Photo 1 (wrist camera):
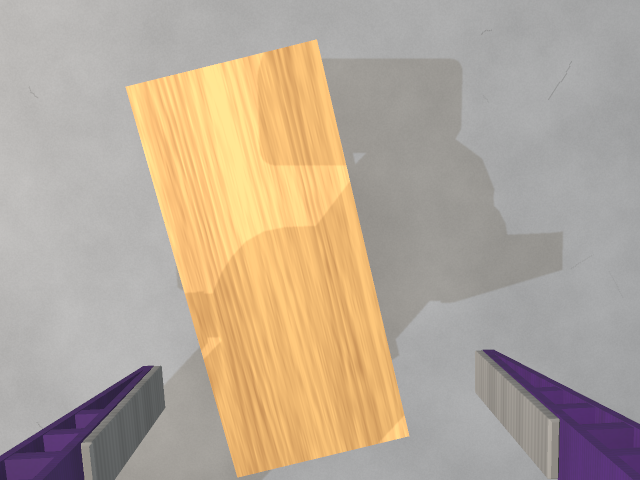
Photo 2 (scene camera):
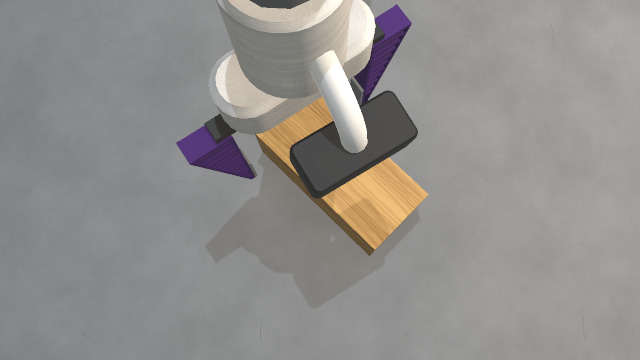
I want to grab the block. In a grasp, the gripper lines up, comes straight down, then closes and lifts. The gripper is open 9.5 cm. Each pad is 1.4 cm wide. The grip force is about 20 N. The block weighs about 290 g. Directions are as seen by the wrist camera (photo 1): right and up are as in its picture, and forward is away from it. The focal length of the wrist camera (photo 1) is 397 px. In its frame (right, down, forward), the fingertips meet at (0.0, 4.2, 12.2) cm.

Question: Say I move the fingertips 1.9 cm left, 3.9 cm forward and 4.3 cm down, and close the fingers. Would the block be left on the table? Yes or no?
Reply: Yes

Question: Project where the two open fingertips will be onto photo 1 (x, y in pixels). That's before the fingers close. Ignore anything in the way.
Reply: (153, 458) and (389, 446)

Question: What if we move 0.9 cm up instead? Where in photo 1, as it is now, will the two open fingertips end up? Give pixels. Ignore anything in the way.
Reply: (165, 357) and (475, 342)

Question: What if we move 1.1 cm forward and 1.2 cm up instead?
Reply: (177, 337) and (461, 324)

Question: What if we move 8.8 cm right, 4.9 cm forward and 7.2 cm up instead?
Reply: (415, 175) and (635, 166)

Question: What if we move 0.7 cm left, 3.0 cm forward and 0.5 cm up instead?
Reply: (176, 342) and (424, 331)

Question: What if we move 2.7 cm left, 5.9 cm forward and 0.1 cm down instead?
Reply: (155, 339) and (364, 329)
